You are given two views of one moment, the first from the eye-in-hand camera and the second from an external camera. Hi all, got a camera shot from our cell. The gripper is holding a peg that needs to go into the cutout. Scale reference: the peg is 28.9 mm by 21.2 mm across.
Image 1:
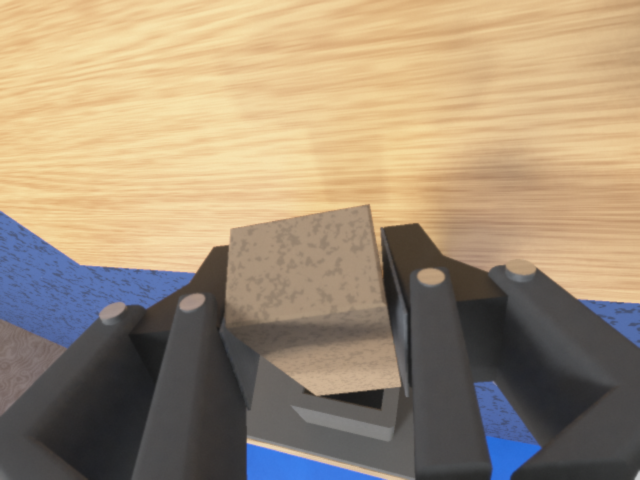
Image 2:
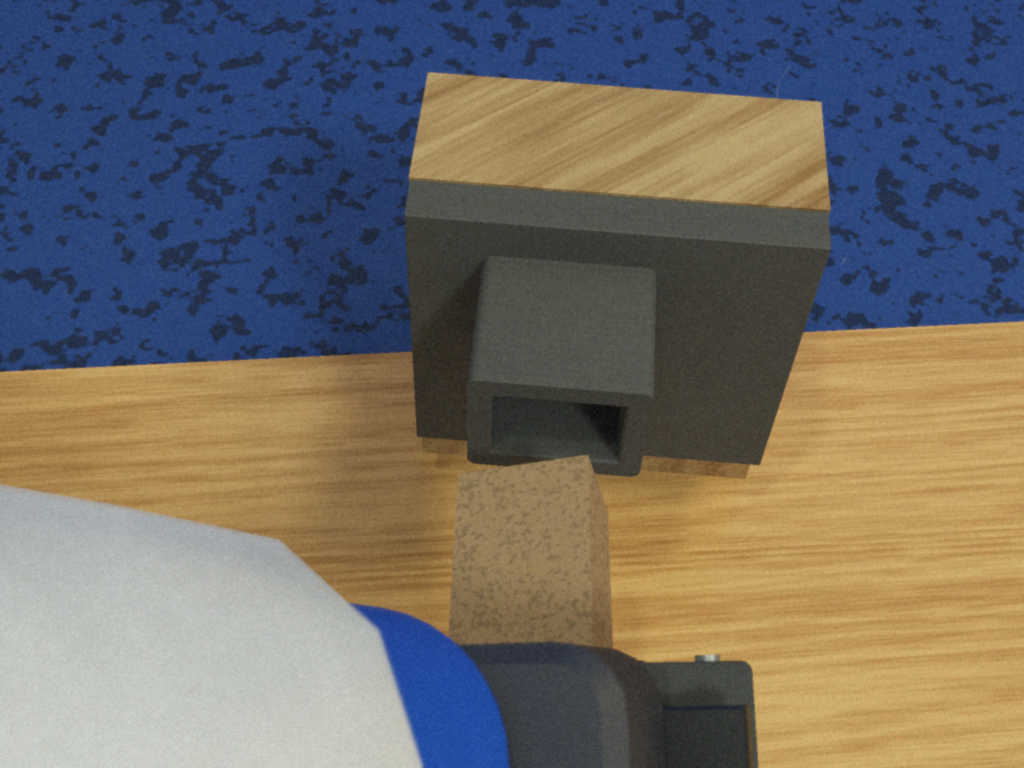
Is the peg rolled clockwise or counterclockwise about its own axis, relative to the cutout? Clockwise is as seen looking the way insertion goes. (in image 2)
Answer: Counterclockwise
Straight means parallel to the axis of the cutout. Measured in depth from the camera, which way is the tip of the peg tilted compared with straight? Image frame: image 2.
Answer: Away from the camera
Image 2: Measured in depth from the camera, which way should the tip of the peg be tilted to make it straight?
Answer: Toward the camera
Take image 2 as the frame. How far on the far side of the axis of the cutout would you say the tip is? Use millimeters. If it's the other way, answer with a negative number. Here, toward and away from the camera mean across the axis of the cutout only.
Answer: 0.2
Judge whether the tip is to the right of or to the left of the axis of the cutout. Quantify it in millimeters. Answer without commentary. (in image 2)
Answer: 4.0 mm left
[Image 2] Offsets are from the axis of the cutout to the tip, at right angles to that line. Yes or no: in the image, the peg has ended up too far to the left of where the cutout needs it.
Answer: Yes
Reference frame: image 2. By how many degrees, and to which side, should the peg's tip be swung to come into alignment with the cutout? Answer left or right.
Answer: 4 degrees, right
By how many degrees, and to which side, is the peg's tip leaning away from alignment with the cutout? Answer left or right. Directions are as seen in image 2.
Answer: 4 degrees, left
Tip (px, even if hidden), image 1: [354, 359]
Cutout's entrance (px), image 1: [347, 371]
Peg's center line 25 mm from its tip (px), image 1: [343, 340]
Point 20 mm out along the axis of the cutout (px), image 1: [342, 355]
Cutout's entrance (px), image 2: [556, 430]
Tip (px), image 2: [534, 490]
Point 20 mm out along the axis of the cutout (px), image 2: [550, 505]
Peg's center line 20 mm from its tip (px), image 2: [533, 567]
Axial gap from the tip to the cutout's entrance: 16.4 mm
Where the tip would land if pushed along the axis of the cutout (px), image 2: [539, 429]
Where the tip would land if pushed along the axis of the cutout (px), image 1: [357, 372]
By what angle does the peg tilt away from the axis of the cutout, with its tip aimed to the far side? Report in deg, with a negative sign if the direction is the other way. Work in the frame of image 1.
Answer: 3
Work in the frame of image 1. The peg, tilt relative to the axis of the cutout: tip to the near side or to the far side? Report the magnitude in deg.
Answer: 3° to the far side
